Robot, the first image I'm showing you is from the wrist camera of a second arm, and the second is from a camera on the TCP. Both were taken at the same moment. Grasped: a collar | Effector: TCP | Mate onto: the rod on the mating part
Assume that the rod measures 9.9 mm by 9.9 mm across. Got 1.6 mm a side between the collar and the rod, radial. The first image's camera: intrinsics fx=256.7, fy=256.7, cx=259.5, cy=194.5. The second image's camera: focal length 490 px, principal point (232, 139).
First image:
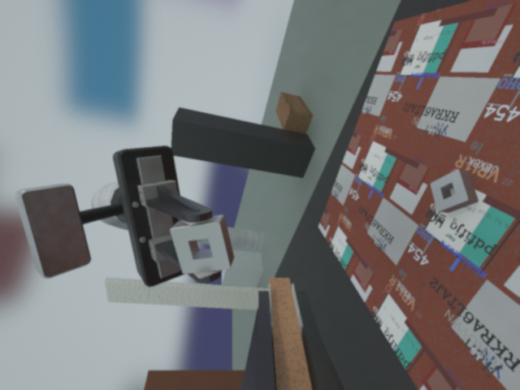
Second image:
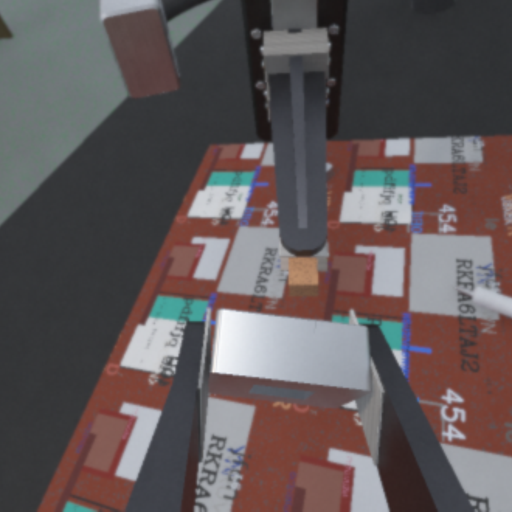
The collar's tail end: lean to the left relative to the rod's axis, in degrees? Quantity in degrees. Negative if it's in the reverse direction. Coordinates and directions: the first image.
-5

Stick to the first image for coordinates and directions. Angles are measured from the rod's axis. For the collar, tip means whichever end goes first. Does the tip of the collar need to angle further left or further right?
Further right

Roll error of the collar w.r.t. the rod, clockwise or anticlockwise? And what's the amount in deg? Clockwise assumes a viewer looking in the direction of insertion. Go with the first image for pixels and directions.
10° clockwise

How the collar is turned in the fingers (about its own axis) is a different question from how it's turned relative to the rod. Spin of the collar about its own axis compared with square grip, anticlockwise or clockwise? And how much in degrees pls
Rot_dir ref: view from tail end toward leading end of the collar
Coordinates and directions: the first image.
4° clockwise

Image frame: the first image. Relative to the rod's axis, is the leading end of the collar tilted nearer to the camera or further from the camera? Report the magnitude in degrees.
4° further
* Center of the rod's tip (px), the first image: (279, 286)
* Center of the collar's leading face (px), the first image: (200, 249)
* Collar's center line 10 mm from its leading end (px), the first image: (205, 241)
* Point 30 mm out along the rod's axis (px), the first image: (275, 258)
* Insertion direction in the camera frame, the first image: [0.00, 0.23, -0.97]
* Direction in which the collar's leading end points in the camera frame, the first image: [-0.09, 0.28, -0.95]
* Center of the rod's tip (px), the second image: (303, 290)
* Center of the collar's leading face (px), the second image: (282, 334)
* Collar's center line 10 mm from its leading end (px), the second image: (280, 381)
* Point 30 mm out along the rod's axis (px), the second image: (307, 384)
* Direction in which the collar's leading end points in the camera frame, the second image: [0.10, -0.82, 0.56]
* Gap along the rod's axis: 30.8 mm
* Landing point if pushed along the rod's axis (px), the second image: (281, 220)
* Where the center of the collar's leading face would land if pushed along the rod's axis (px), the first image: (186, 276)
